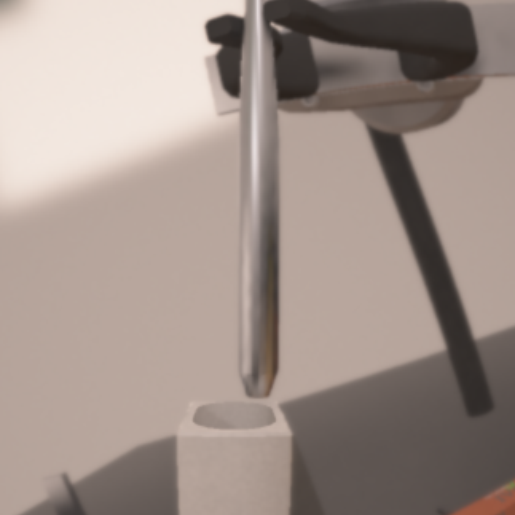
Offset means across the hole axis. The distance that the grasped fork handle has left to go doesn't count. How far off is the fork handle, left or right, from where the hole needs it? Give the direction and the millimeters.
3.1 mm right
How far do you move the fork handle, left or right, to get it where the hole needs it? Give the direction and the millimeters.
3.1 mm left
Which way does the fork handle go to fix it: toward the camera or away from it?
Toward the camera, 13.0 mm.
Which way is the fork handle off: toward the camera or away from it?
Away from the camera, 13.0 mm.
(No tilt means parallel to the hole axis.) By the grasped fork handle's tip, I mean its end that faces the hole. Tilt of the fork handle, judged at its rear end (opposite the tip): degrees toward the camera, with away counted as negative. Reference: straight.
3.8°
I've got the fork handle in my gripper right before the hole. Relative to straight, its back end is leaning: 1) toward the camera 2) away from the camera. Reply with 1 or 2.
1
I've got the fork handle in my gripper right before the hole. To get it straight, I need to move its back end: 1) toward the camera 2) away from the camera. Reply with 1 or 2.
2
